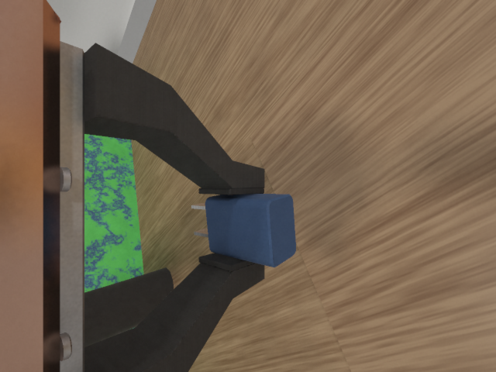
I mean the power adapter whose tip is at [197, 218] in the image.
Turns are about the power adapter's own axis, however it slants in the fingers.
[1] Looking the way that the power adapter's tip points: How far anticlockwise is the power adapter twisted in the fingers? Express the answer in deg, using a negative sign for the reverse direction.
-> 7.4
